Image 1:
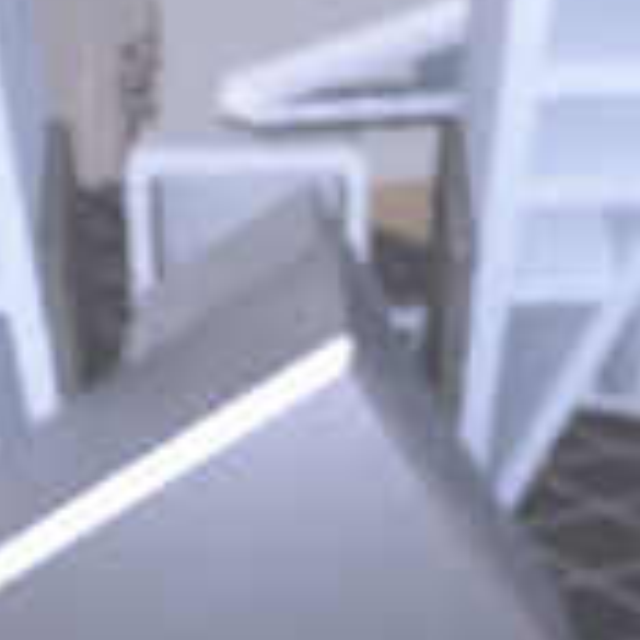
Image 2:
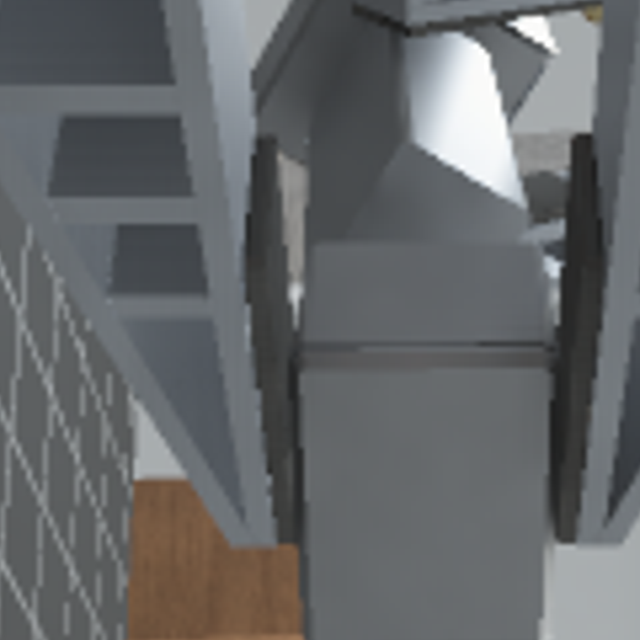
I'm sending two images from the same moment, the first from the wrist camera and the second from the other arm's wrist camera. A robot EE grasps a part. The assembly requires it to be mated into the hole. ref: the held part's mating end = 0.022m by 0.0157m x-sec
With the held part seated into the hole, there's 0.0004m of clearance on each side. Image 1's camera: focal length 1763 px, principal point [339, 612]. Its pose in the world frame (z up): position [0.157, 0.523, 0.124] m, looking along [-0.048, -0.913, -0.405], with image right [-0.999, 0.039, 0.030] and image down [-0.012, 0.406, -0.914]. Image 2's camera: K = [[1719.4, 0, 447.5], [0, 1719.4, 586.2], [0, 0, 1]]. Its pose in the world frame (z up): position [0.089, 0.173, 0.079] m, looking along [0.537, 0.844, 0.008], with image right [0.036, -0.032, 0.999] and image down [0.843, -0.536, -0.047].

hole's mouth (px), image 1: [249, 242]
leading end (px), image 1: [263, 301]
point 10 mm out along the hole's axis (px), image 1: [248, 259]
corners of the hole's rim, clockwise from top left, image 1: [148, 172], [346, 169], [347, 310], [154, 314]
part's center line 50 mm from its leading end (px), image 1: [266, 471]
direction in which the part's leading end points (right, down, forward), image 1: [-0.04, -0.43, 0.90]
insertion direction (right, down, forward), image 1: [-0.04, -0.38, 0.92]
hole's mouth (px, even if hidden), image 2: [426, 384]
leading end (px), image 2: [414, 264]
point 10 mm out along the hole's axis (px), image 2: [427, 339]
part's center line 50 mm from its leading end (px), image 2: [399, 116]
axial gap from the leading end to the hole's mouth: 0.0249 m
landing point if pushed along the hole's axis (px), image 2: [412, 367]
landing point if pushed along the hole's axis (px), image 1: [263, 253]

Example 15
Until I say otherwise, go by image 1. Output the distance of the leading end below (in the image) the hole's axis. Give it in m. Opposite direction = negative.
+0.0013

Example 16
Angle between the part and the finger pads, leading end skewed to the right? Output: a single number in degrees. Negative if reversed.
0

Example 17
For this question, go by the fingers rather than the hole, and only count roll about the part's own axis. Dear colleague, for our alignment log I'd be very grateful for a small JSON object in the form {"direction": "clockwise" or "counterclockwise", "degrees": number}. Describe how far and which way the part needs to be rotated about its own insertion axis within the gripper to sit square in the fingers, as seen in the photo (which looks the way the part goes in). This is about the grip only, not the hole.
{"direction": "clockwise", "degrees": 32}

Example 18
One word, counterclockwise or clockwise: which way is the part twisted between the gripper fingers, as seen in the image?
counterclockwise

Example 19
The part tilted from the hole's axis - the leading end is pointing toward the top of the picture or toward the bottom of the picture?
up

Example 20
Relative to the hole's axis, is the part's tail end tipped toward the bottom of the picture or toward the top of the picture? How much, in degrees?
down, 3°

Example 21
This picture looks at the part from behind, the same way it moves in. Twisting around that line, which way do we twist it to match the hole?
Clockwise.

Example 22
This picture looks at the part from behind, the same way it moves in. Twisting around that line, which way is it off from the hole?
Counterclockwise.
